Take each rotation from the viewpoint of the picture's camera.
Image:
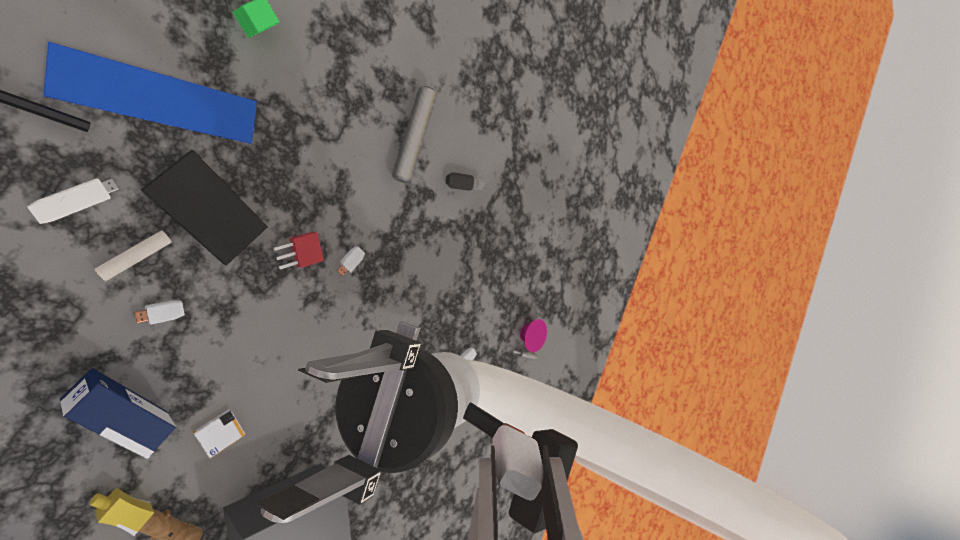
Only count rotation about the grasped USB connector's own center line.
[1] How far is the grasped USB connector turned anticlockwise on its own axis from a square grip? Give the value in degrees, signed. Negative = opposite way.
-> -28
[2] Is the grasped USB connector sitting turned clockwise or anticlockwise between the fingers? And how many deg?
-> Clockwise, 28 degrees
